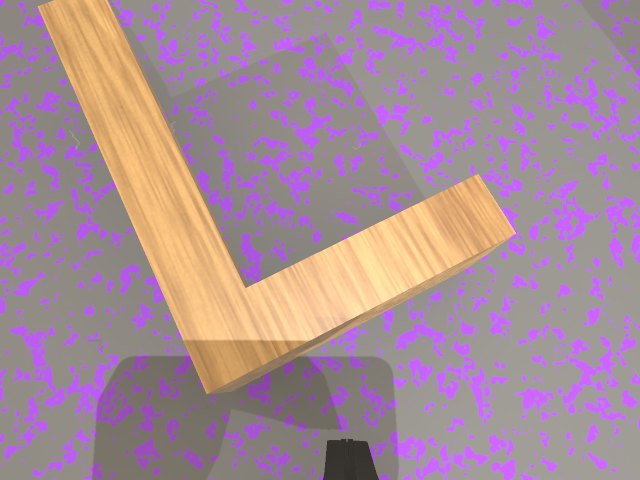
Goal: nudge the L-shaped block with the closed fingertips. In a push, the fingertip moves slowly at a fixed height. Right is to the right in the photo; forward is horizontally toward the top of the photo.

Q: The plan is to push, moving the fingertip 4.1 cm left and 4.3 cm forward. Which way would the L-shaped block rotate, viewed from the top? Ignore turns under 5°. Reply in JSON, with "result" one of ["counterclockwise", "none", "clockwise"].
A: {"result": "clockwise"}

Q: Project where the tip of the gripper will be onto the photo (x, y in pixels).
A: [187, 273]
